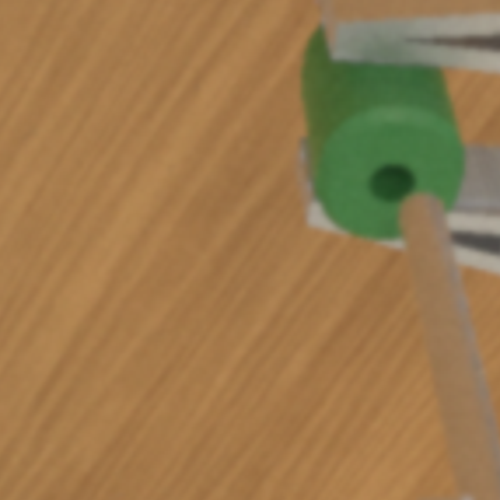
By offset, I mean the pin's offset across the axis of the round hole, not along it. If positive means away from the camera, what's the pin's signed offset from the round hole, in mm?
-1.7 mm

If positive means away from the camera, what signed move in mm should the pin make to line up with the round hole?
+1.7 mm

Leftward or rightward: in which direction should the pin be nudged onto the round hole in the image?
Leftward
